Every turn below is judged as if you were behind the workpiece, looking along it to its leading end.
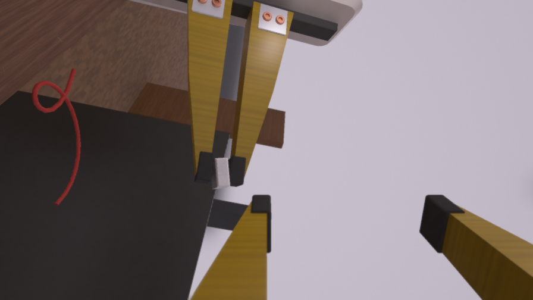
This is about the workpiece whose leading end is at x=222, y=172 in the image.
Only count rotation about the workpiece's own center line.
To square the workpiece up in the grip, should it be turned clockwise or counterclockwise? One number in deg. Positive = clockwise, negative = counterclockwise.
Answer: -12
